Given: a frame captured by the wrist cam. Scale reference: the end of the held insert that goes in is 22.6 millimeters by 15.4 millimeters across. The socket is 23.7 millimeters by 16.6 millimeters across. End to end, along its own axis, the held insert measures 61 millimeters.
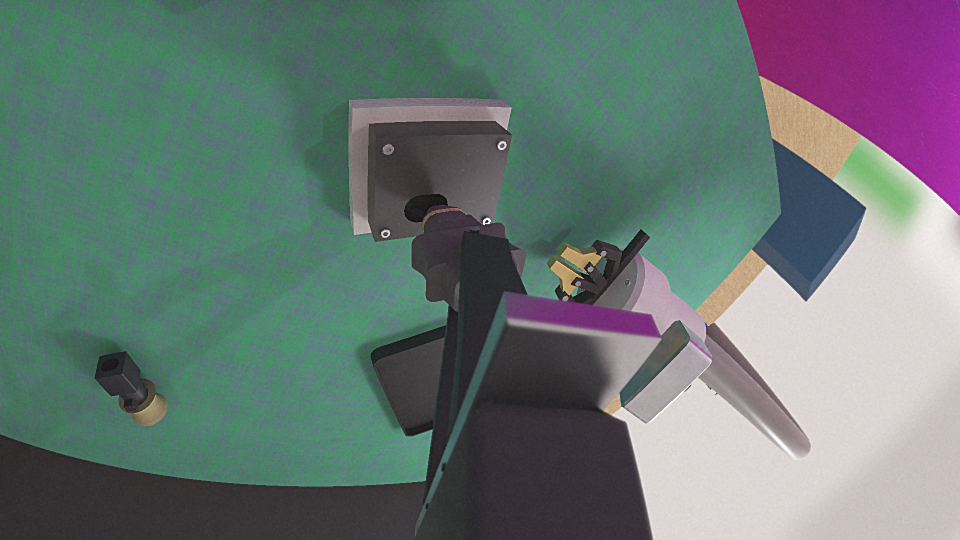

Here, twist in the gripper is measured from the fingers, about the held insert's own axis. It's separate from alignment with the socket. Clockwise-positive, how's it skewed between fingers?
-6°
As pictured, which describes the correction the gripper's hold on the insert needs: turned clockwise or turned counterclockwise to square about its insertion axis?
It needs to be turned clockwise.
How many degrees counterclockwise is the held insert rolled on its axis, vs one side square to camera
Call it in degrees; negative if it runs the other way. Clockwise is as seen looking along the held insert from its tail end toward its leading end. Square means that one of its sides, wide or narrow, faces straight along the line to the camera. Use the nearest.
-29
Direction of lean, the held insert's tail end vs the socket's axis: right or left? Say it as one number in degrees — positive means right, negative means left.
+1
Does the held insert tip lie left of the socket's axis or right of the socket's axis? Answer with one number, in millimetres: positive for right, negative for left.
+4
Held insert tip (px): (437, 211)
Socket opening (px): (426, 208)
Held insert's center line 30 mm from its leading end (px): (458, 245)
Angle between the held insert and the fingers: 23 degrees
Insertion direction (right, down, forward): [-0.40, -0.64, 0.66]
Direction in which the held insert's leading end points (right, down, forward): [-0.40, -0.62, 0.67]
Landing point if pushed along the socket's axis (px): (434, 206)
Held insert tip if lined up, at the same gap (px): (429, 213)
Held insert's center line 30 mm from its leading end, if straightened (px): (458, 246)
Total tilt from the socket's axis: 1 degree
